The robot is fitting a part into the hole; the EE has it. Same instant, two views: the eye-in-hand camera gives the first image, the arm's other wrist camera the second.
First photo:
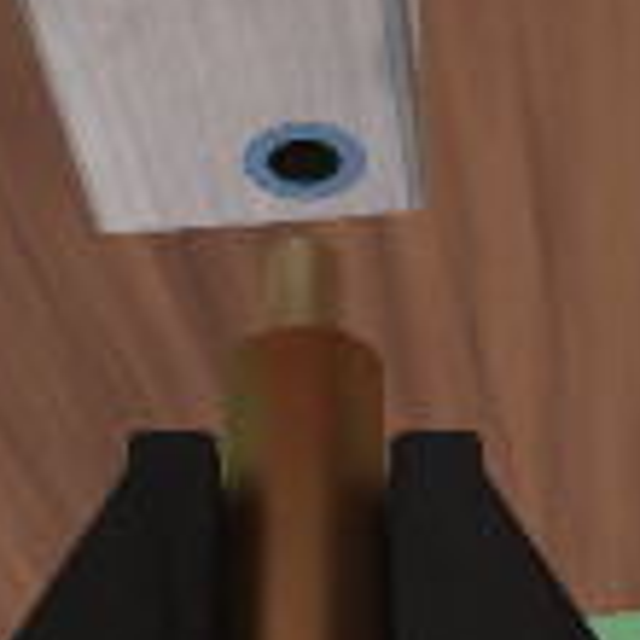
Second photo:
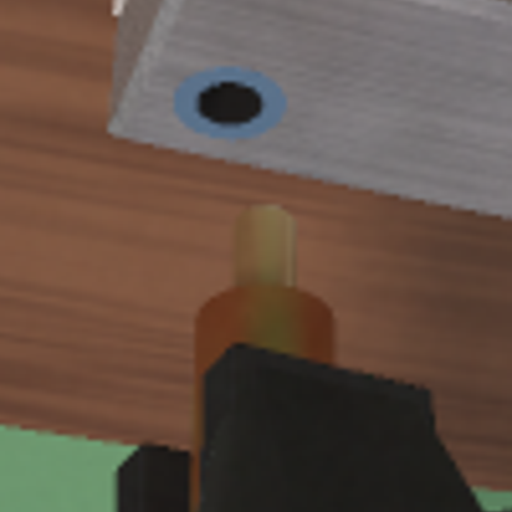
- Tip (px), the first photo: x=304, y=250
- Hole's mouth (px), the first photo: x=304, y=161
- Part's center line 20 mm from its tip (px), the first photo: x=304, y=474
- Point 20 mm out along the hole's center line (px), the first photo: x=304, y=364
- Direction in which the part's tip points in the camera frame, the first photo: [0.00, -0.71, 0.70]
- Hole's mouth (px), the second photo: x=229, y=103
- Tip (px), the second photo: x=265, y=217
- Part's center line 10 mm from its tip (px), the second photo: x=265, y=312
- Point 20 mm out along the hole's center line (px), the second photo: x=225, y=284
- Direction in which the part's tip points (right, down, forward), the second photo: [0.00, -0.71, 0.70]
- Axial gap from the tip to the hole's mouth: 12 mm
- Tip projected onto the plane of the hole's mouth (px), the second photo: x=265, y=115
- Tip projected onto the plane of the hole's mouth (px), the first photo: x=304, y=133

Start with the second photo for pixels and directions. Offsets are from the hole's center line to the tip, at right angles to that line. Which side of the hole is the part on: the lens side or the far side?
the far side

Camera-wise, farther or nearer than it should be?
Farther

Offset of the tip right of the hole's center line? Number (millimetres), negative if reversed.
+3

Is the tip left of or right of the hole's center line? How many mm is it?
3 mm right
